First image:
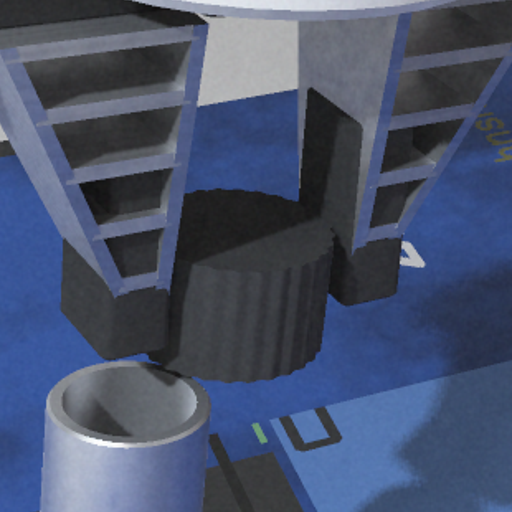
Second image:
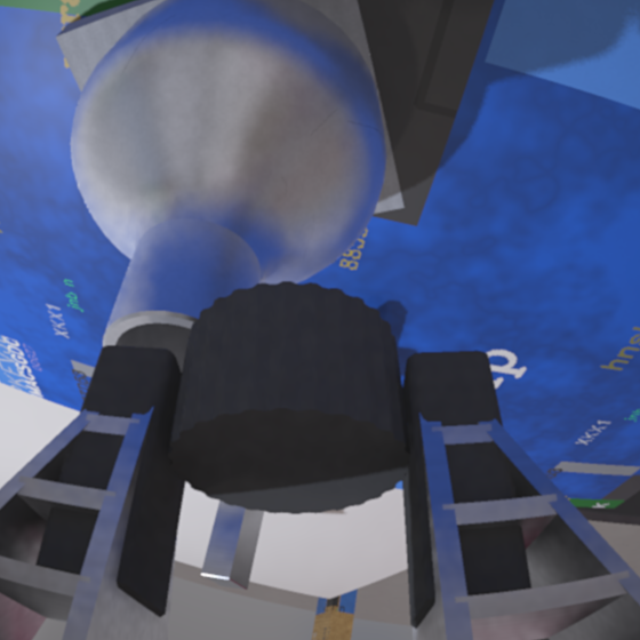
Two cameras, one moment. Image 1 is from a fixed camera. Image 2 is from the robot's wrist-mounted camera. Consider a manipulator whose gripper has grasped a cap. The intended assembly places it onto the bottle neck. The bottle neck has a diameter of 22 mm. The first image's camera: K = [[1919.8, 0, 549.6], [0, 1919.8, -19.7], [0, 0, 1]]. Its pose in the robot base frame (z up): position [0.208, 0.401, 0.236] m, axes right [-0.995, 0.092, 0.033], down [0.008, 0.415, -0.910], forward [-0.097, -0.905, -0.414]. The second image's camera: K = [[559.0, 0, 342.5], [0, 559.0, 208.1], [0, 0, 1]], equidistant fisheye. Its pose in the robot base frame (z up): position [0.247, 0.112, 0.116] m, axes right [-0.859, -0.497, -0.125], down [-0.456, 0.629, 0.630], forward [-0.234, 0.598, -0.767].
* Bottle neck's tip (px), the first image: [129, 400]
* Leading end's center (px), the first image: [227, 335]
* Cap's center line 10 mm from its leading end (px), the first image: [234, 272]
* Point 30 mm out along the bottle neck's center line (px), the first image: [144, 199]
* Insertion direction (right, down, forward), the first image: [-0.13, 0.94, 0.31]
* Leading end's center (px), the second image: [292, 354]
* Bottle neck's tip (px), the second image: [174, 363]
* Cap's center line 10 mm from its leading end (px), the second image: [290, 420]
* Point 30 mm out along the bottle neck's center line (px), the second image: [136, 561]
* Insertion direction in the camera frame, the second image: [-0.02, -0.61, 0.79]
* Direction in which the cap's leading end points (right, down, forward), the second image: [-0.04, -0.60, 0.80]
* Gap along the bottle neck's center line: 0.3 cm
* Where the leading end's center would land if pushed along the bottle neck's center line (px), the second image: [293, 337]
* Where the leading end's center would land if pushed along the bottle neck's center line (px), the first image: [226, 352]
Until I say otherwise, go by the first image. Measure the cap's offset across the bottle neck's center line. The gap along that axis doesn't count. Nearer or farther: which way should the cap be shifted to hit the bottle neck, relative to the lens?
Nearer
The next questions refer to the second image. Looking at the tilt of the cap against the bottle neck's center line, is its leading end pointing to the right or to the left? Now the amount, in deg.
1.1° left
